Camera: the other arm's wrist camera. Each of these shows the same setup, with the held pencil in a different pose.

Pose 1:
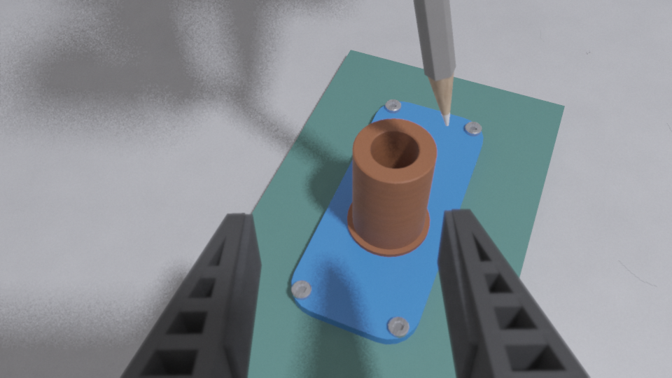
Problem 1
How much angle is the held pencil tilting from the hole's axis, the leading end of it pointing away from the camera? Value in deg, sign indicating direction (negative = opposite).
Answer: -3
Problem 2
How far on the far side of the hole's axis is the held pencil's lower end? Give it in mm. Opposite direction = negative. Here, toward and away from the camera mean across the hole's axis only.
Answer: -3
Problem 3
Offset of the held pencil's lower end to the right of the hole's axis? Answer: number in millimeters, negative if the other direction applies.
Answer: 14
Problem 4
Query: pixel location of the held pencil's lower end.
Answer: (447, 125)
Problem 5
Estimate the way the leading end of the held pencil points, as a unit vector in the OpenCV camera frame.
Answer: [0.23, 0.64, 0.74]

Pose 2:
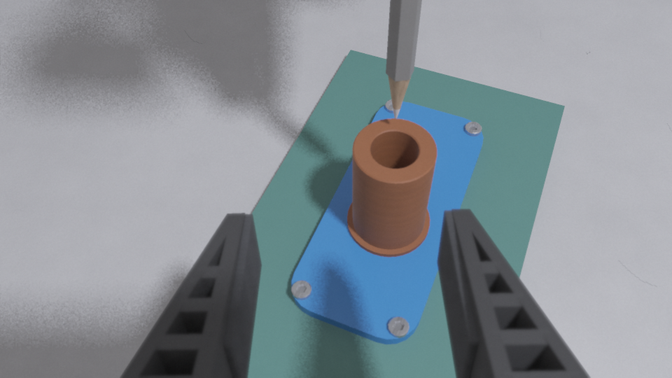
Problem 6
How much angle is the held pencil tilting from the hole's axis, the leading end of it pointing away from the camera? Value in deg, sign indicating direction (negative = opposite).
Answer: 1
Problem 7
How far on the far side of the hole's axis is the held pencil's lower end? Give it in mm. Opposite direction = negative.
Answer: 9
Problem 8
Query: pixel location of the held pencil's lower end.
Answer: (395, 117)
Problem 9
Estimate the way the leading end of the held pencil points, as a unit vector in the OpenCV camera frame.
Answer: [0.03, 0.57, 0.82]

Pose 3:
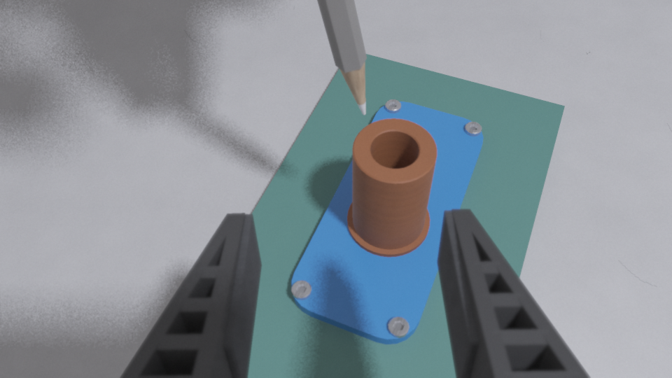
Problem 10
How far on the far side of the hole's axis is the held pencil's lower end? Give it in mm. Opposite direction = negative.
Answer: -4
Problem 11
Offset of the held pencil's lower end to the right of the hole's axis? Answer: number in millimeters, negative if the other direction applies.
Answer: -10
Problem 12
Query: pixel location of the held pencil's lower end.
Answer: (364, 113)
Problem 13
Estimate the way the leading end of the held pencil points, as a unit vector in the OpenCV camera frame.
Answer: [0.21, 0.58, 0.79]

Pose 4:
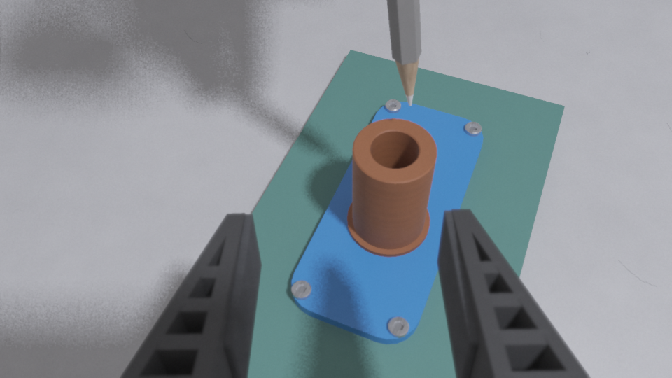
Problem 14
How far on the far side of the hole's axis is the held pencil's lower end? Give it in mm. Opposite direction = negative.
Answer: 7
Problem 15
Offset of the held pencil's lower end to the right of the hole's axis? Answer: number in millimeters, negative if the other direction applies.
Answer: 3
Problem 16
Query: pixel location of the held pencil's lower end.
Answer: (410, 104)
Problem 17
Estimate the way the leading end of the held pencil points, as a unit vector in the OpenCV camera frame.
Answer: [0.15, 0.59, 0.80]

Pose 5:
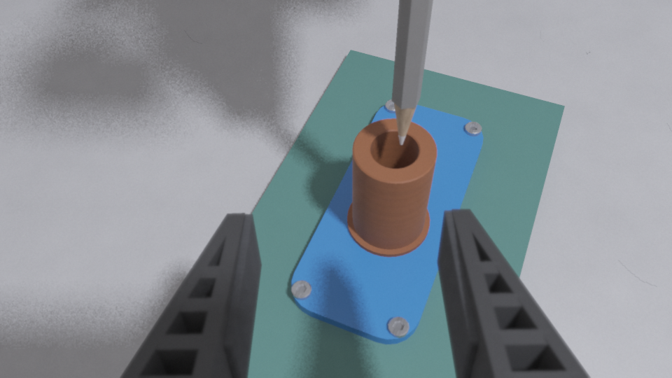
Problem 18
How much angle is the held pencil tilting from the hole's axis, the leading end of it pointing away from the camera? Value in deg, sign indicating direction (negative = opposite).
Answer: 0
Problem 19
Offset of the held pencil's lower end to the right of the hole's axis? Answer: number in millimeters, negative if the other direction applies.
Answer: 2
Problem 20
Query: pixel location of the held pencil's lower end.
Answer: (401, 144)
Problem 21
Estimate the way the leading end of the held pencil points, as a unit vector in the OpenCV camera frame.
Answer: [0.02, 0.58, 0.81]

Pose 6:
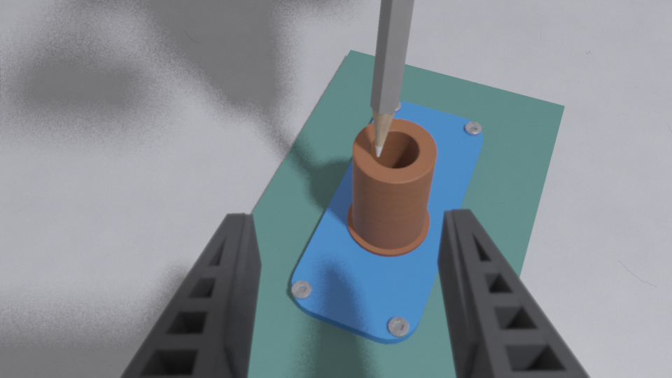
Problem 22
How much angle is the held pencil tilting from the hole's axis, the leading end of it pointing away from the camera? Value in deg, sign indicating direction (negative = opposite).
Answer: -8
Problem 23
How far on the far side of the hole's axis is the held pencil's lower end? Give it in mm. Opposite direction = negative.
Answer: -5
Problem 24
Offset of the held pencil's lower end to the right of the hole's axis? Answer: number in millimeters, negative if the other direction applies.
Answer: -5
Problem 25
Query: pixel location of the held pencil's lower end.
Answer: (377, 155)
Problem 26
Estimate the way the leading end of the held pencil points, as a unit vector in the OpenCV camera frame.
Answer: [-0.04, 0.68, 0.73]

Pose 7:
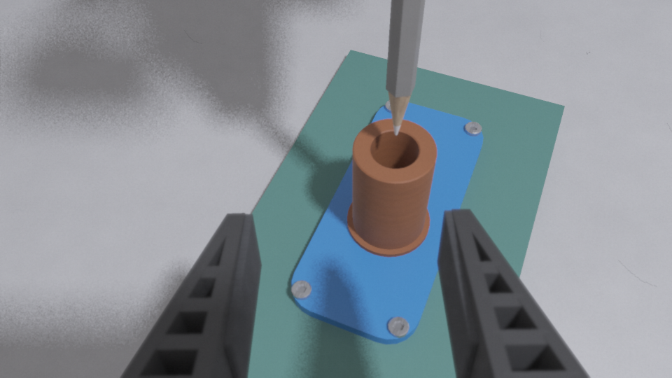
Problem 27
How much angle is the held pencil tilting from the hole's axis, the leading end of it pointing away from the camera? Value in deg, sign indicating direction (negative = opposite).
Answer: 0
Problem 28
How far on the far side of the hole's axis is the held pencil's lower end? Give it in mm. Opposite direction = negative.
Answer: 0
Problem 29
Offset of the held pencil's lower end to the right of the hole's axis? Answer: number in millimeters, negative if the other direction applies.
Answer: 0
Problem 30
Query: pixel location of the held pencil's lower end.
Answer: (396, 134)
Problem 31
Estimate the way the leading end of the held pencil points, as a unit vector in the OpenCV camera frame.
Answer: [0.02, 0.58, 0.81]
